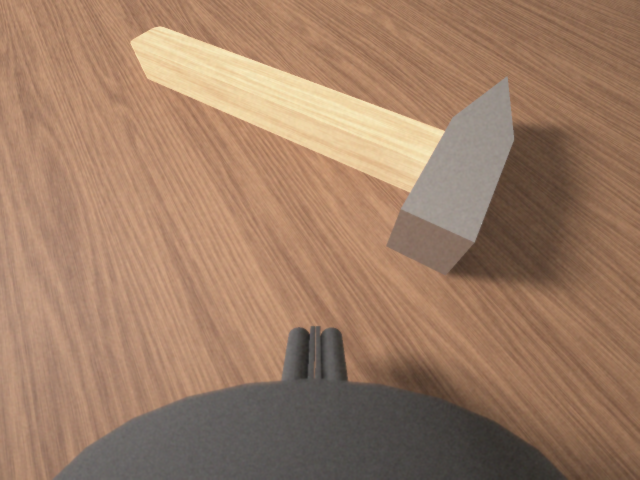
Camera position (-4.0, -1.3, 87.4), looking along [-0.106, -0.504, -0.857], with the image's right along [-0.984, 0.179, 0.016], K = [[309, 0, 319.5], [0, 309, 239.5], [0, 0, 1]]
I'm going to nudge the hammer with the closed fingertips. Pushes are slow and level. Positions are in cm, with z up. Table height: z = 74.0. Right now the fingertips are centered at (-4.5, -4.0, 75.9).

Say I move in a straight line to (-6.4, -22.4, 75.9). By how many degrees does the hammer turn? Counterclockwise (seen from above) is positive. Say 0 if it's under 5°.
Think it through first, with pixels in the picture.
The push goes from (315, 338) to (295, 56).
In the picture, it goes mostly up.
The center of mass is at (435, 165). Projected to the push's height, it's at (437, 159).
The push's line passes left of the center of mass.
Pushing up, left of the center of mass, turns it clockwise.
Answer: -26

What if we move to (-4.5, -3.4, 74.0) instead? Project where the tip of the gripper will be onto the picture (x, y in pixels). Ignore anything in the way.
(317, 364)

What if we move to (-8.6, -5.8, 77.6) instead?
(418, 256)
